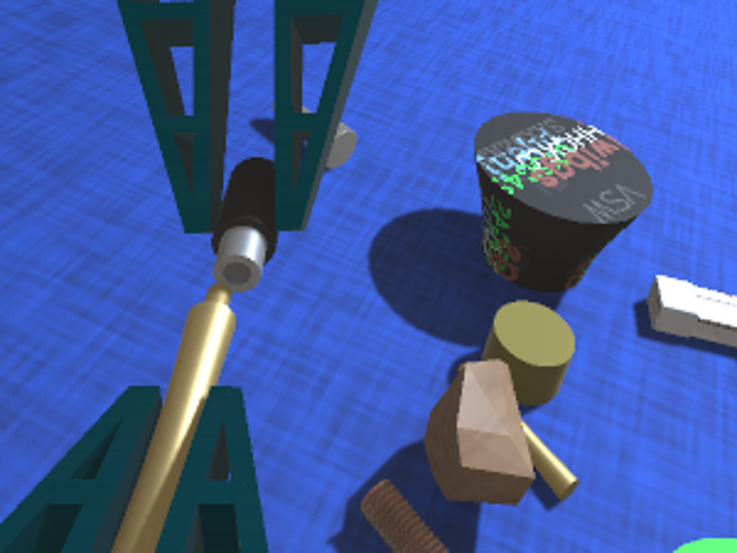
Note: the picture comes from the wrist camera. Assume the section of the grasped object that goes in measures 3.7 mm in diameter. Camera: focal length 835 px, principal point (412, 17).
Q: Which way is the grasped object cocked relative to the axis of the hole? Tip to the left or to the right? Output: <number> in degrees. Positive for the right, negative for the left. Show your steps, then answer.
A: Tip at (219, 292)
30 mm back along its center line: (167, 470)
If it were straight, that would be at (173, 470)
The difference has a component of 5.9 px to the left
At about 8.6 px/mm, that's 5.9 / 8.6 = 0.7 mm
Its tail end leans asin(0.7 / 30) = 1° that way, so its tip points to the right
So: +1
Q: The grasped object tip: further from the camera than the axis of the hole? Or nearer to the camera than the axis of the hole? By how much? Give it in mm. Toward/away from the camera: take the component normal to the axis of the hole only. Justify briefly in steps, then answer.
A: Tip at (219, 292), hole at (236, 273)
Gap along the axis ≈ 0.7 mm
Pushed straight in, it lands at (220, 288)
Its miss has a component of 17.8 px further from the camera
Scale that way ≈ 5.23 px/mm
Offset = 17.8 / 5.23 = 3.4 mm
So: further, 3.4 mm
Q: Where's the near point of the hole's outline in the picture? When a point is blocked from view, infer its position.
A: (239, 263)
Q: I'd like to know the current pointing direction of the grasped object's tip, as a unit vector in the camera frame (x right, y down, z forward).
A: [-0.01, -0.40, 0.92]
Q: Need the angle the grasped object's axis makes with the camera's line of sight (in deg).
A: 43 deg
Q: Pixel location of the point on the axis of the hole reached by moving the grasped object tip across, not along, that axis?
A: (235, 277)
